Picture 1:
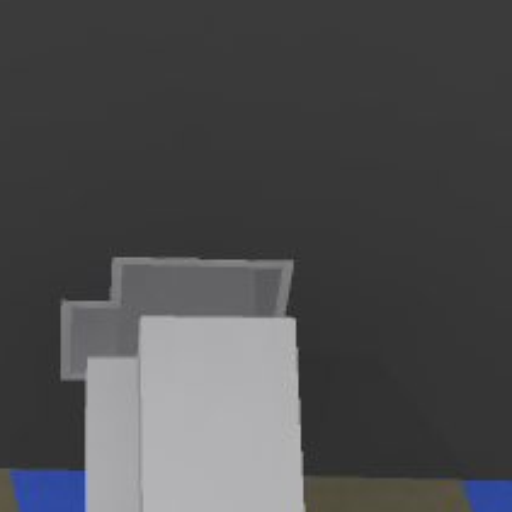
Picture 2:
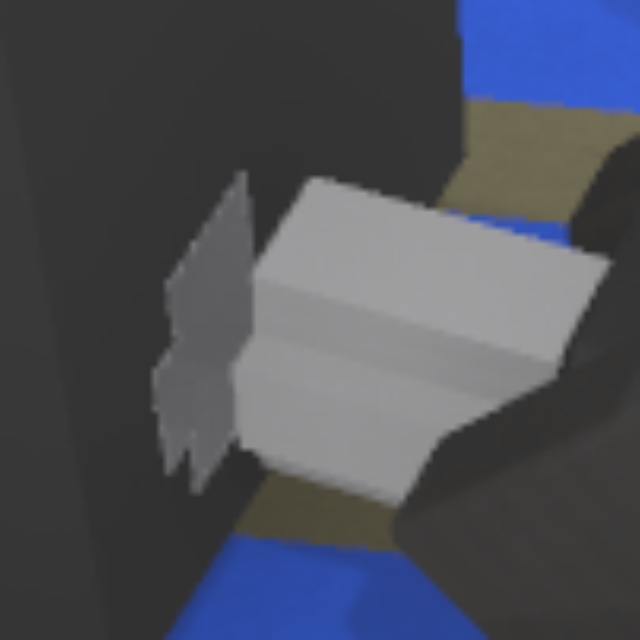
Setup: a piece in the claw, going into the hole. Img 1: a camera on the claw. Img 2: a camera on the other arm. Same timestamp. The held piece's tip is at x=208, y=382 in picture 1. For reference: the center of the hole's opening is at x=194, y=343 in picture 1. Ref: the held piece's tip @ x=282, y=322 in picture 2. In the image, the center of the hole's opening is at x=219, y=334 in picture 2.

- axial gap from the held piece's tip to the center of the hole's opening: 3.0 mm
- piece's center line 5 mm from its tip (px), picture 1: x=210, y=481
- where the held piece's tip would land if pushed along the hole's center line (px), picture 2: x=222, y=305
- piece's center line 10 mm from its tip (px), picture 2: x=493, y=383
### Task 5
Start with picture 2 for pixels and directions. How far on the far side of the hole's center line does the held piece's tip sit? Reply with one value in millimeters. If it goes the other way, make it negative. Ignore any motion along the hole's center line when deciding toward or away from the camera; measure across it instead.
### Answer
-0.6
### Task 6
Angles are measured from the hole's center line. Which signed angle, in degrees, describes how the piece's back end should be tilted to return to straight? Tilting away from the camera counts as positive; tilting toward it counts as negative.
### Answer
-2.7°
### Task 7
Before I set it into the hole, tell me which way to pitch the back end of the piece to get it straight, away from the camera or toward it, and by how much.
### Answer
Toward the camera by 2.7°
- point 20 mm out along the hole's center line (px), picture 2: x=637, y=449
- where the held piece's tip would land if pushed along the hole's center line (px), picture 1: x=207, y=328
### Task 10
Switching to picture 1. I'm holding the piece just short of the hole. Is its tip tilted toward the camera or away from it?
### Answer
Toward the camera.
